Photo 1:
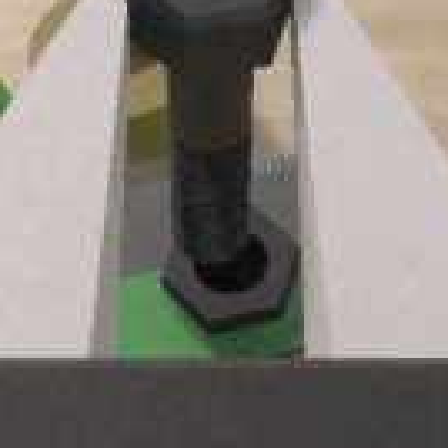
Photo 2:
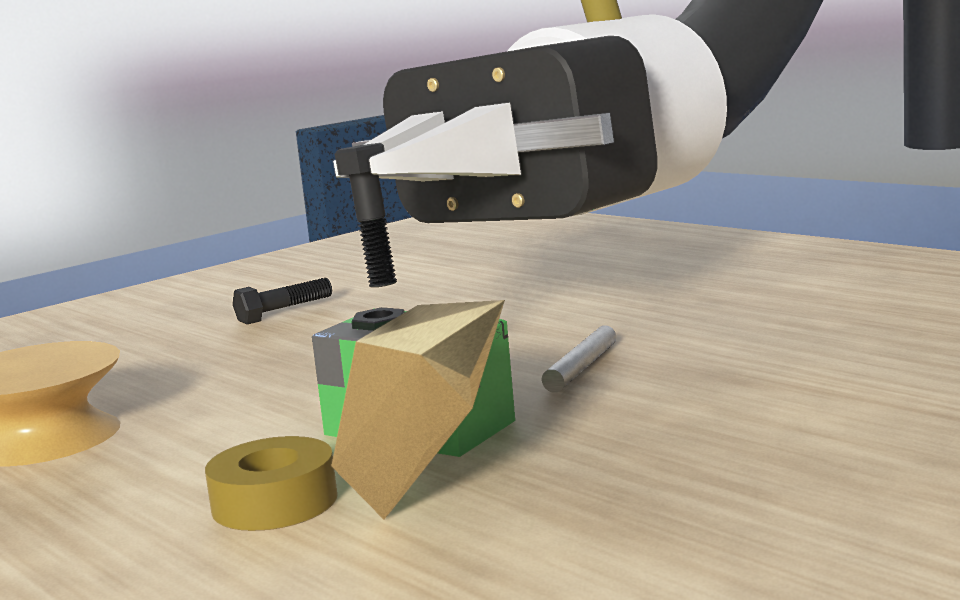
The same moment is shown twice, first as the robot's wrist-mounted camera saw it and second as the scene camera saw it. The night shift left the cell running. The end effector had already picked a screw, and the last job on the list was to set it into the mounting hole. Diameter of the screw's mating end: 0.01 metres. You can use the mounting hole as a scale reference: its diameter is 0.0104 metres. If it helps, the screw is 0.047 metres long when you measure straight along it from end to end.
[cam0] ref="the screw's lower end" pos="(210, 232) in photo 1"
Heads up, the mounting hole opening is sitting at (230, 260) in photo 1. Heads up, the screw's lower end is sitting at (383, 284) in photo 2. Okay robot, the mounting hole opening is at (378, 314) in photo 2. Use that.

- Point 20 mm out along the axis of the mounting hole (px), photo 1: (217, 171)
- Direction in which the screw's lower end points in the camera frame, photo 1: [0.00, 0.73, 0.68]
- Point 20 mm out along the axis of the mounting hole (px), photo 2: (371, 257)
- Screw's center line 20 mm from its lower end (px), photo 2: (372, 226)
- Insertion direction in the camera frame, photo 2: [0.09, 0.97, 0.24]
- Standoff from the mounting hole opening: 0.010 m
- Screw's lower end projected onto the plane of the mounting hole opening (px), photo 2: (386, 313)
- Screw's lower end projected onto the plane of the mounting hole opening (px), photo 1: (217, 275)
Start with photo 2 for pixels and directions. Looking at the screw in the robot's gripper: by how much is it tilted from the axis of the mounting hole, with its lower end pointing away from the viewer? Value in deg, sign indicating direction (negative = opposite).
-4.2
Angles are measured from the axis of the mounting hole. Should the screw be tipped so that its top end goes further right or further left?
right
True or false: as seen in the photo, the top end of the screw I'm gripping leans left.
True
